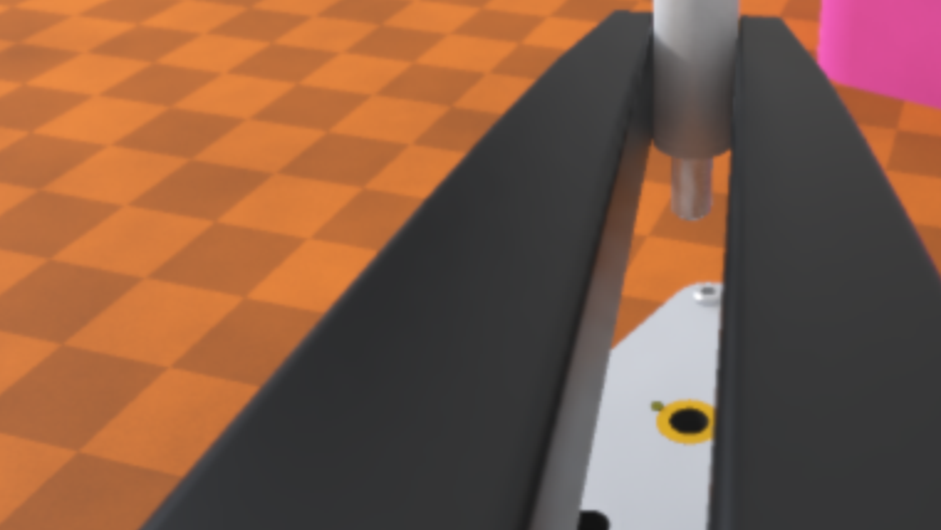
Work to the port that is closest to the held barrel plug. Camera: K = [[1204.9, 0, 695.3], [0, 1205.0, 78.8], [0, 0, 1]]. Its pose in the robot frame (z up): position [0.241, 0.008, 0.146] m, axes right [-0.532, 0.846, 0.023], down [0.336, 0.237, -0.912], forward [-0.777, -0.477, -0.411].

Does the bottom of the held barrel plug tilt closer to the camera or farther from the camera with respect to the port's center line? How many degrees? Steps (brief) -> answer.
If it were straight, the held barrel plug would be seen about 59° from end-on
It's seen about 59° from end-on
Its back end leans 59 - 59 = 0°
Answer: 0°
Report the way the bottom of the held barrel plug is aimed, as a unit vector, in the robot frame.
[0.00, 0.00, -1.00]
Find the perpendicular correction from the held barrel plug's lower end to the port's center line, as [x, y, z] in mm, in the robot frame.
[-4.8, -2.3, 0.0]
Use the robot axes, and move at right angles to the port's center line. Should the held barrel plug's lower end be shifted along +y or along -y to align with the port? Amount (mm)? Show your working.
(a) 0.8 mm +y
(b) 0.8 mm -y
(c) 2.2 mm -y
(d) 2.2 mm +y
Move right ≈ 0.6 mm, along [-0.52, 0.85, 0.00]
Move farther from the camera ≈ 5.3 mm, along [-0.85, -0.52, 0.00]
y: 0.6 × 0.85 + 5.3 × -0.52 = -2.2 mm
Answer: c
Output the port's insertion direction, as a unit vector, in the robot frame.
[0.00, 0.00, -1.00]
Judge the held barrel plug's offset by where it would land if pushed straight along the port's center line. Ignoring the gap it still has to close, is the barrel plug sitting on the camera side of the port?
Yes
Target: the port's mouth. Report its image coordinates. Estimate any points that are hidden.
[689, 421]
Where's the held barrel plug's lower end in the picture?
[690, 213]
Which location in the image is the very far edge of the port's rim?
[689, 407]
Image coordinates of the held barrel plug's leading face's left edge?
[676, 212]
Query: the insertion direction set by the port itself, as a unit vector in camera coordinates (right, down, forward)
[-0.02, 0.91, 0.41]
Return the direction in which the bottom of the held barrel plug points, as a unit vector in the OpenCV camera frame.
[-0.02, 0.91, 0.41]
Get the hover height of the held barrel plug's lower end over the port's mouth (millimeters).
39.9
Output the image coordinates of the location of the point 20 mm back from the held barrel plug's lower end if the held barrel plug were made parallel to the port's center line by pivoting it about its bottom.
[694, 78]
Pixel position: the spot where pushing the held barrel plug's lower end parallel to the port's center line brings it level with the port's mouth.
[684, 445]
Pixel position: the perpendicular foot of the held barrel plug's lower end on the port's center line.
[695, 193]
